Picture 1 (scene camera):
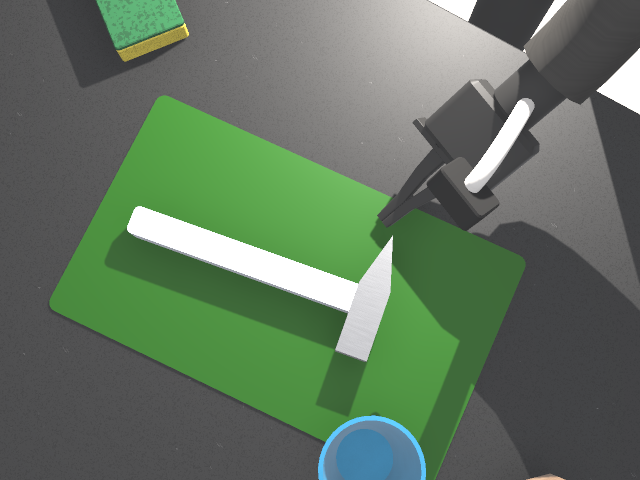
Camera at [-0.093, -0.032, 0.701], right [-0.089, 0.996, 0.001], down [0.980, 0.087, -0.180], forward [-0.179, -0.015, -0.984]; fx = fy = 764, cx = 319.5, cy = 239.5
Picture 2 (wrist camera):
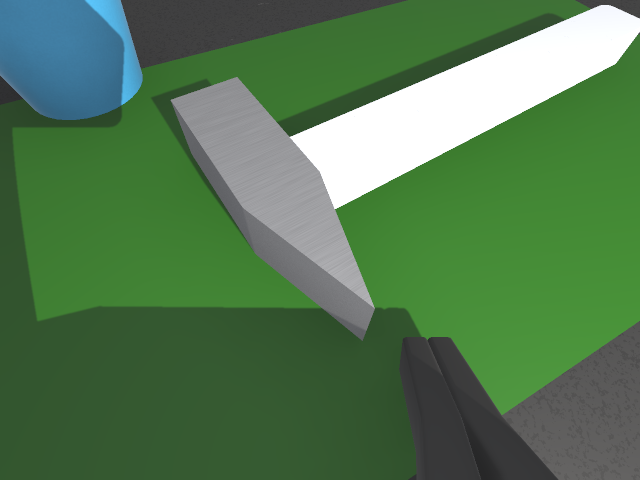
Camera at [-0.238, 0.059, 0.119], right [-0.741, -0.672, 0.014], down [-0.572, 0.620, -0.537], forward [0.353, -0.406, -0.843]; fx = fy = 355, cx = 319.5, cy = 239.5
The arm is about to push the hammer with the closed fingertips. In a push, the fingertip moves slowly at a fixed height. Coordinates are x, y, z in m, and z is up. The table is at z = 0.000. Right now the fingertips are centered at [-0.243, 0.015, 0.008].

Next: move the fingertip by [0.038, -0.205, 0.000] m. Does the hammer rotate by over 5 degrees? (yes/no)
yes

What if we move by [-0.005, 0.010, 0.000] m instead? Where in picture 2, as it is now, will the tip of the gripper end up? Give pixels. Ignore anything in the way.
[418, 392]
